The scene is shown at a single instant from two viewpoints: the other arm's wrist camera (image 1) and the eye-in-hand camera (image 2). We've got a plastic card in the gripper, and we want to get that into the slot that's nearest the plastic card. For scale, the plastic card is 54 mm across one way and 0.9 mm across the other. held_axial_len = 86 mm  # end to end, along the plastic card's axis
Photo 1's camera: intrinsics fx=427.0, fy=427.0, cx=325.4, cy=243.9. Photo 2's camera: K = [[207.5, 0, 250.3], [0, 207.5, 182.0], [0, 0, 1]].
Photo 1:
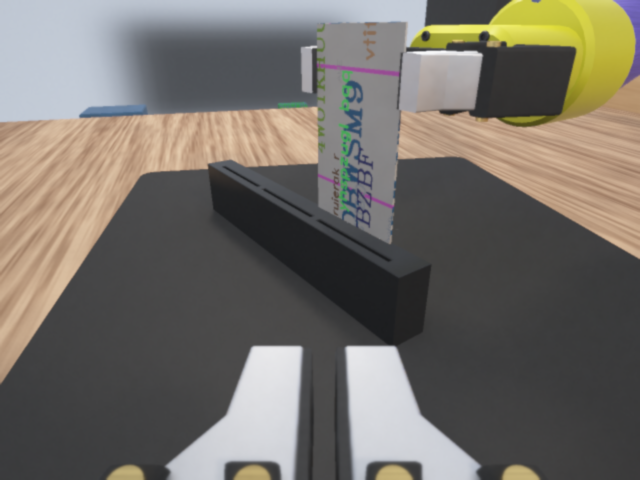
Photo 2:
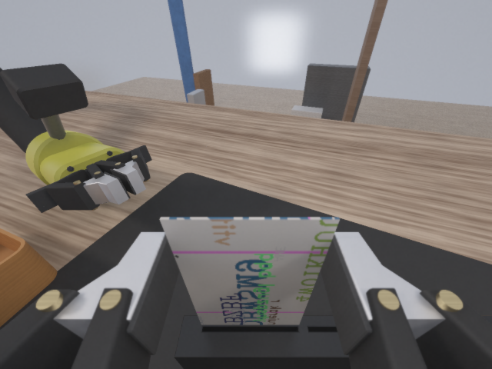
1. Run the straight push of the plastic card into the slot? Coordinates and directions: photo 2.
Yes. It's lined up and straight, so guide it straight in.
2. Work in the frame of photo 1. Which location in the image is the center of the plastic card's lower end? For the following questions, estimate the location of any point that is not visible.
[351, 223]
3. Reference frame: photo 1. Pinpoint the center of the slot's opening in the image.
[350, 238]
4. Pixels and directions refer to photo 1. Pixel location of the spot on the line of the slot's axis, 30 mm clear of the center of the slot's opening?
[352, 179]
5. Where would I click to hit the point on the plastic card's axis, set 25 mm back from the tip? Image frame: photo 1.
[352, 173]
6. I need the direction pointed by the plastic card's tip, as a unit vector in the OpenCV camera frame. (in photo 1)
[0.00, 0.89, 0.45]
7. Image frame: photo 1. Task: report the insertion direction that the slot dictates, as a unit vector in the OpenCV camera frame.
[0.00, 0.89, 0.45]
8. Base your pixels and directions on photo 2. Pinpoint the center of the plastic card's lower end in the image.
[250, 324]
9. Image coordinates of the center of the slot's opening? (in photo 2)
[250, 328]
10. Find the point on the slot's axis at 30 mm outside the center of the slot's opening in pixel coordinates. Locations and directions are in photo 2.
[249, 306]
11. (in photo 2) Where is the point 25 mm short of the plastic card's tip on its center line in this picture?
[250, 304]
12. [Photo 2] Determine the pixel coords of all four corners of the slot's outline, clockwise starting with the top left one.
[202, 326], [297, 326], [298, 331], [201, 331]
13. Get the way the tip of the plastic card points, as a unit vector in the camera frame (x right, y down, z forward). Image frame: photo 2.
[0.00, 0.79, 0.61]
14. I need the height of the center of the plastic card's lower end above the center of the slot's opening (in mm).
7.6
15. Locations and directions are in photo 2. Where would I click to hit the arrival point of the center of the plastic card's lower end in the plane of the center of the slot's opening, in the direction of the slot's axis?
[250, 329]
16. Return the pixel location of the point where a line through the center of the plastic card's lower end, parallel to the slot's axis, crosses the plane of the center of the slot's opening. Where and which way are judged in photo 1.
[350, 238]
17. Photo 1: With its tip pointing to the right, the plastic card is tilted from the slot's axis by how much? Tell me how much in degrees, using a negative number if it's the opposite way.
0.0
